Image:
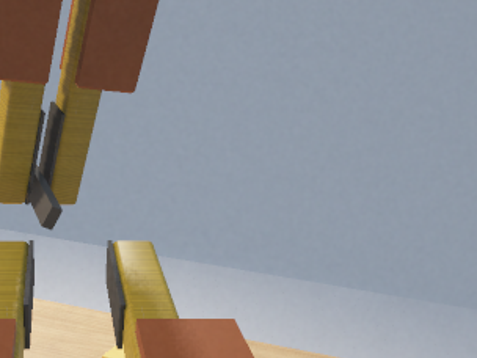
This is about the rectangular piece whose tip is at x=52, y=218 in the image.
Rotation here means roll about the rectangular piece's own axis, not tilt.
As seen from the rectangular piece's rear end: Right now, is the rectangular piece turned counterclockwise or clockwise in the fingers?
counterclockwise

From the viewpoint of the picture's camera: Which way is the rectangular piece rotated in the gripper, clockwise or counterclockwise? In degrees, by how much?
18 degrees clockwise

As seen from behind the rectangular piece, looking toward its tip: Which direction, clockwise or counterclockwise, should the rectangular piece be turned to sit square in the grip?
clockwise
